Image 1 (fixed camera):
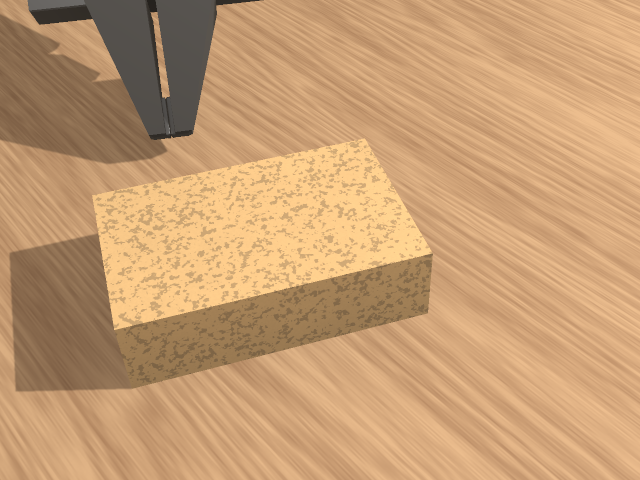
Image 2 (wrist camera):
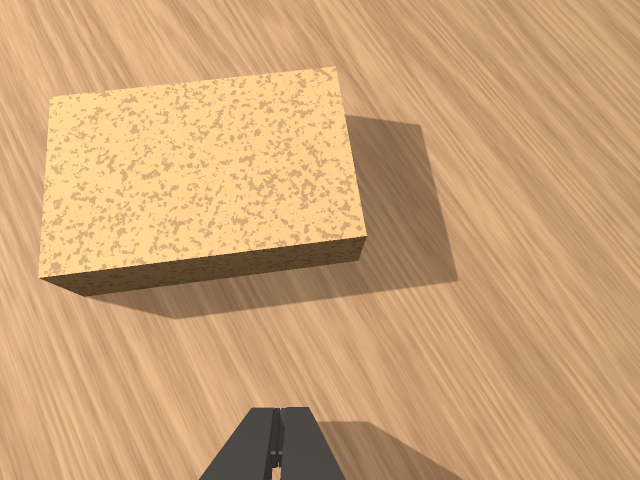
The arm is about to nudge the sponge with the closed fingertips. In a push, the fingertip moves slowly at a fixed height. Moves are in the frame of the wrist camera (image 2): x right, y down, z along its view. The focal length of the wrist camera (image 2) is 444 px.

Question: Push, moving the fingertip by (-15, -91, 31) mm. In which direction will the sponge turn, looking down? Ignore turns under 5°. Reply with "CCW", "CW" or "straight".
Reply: CCW

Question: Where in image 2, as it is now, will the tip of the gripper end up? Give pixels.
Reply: (246, 132)

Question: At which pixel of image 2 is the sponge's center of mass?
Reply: (209, 181)
